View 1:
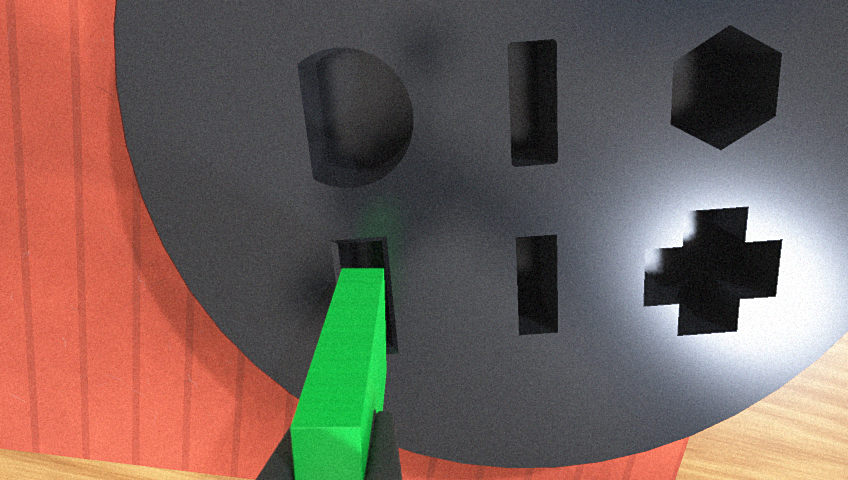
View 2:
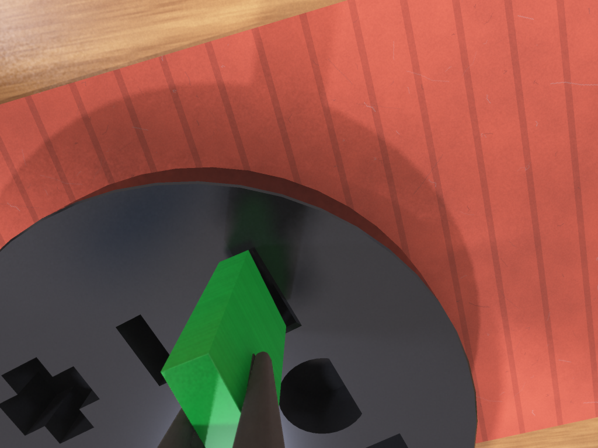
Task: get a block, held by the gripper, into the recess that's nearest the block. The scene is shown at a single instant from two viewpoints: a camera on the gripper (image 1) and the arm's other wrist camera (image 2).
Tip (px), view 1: [364, 321]
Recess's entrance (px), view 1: [365, 298]
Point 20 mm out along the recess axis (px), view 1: [359, 322]
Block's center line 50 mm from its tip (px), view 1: [349, 406]
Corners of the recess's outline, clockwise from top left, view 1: [336, 245], [381, 242], [392, 349], [350, 352]
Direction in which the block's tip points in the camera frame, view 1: [-0.01, -0.34, 0.94]
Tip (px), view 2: [253, 294]
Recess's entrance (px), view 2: [260, 296]
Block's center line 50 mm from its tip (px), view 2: [237, 353]
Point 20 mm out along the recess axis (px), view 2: [256, 317]
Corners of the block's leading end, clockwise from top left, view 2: [219, 261], [248, 249], [286, 326], [258, 337]
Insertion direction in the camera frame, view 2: [0.00, -0.30, 0.95]
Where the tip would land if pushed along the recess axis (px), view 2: [254, 287]
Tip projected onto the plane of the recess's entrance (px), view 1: [366, 312]

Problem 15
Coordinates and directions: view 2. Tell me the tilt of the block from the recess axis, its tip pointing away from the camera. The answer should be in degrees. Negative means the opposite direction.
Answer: 1

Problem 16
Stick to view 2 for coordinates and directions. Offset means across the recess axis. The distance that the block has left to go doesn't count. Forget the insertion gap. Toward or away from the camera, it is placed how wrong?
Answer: Too much toward the camera

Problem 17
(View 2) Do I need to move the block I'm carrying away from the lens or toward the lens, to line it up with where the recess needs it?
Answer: I need to move it away from the lens.

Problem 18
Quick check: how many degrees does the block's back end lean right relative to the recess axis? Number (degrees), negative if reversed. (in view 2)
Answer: -2

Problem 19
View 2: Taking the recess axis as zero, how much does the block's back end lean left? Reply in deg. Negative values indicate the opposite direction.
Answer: 2

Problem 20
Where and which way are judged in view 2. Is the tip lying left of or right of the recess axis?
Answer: Left

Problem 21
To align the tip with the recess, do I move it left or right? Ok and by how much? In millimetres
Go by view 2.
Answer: Right, 3.3 mm

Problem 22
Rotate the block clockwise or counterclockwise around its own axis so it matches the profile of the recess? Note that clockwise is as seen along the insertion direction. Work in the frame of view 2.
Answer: Counterclockwise

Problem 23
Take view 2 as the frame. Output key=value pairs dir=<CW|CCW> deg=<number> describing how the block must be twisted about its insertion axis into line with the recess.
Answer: dir=CCW deg=5

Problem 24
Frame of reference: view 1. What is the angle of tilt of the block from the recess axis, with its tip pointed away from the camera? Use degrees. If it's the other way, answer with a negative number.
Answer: -2

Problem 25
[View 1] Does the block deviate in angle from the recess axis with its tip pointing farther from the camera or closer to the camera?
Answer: Closer

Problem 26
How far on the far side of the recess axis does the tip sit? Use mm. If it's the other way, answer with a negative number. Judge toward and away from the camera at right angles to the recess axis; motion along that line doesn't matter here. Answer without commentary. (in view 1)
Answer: 5.0

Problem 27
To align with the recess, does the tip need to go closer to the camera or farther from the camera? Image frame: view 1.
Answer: Closer
